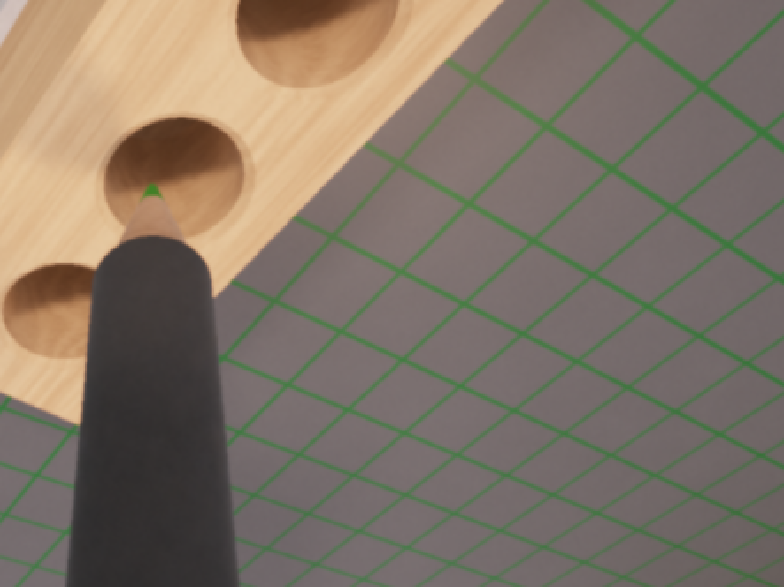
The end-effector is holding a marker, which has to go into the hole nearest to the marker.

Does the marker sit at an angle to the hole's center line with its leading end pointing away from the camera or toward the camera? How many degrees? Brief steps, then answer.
If it were straight, the marker would be seen about 33° from end-on
It's seen about 29° from end-on
Its tail end leans 33 - 29 = 4° toward the camera, so its leading end points away from the camera
So: 4° away

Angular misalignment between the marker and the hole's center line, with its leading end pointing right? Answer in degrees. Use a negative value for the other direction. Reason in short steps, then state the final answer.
Leading end at [152, 188]
50 mm back along its center line: [152, 381]
If it were straight, that would be at [188, 398]
The difference has a component of 31.6 px left
At about 7.85 px/mm, that's 31.6 / 7.85 = 4.0 mm
Its tail end leans asin(4.0 / 50) = 5° that way, so its leading end points right
So: 5

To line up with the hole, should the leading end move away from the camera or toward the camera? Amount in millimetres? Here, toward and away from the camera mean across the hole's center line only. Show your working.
Leading end at [152, 188], hole at [175, 187]
Gap along the axis ≈ 0.2 mm
Pushed straight in, it lands at [152, 187]
Its miss has a component of 4.7 px toward the camera
Scale that way ≈ 5.05 px/mm
Offset = 4.7 / 5.05 = 0.9 mm
So: 0.9 mm away

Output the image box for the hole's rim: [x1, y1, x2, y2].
[104, 122, 246, 245]

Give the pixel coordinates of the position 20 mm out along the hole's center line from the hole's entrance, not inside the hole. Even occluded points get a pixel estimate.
[189, 257]
